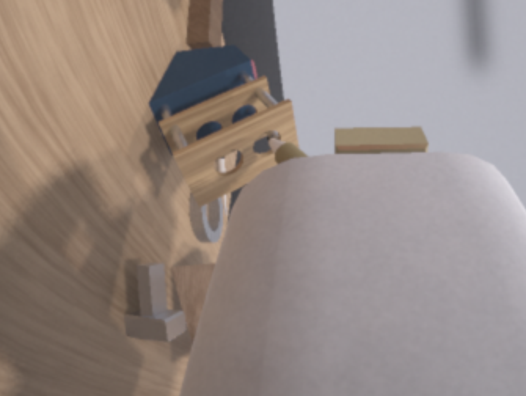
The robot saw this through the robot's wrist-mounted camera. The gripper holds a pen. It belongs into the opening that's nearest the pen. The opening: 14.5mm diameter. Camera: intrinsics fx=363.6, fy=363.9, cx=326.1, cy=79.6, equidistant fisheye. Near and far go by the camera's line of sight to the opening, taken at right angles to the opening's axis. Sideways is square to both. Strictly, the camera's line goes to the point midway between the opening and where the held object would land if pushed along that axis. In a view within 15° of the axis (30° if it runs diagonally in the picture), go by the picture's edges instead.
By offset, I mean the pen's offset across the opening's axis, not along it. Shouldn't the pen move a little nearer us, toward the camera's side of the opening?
No
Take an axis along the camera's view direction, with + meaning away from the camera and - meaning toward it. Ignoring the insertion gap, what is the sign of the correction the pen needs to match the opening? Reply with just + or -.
+
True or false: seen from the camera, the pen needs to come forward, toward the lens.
False
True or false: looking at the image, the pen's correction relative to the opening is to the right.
False
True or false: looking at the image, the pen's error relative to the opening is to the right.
True
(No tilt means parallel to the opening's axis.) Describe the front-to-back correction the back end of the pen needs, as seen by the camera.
Leaning away from the camera
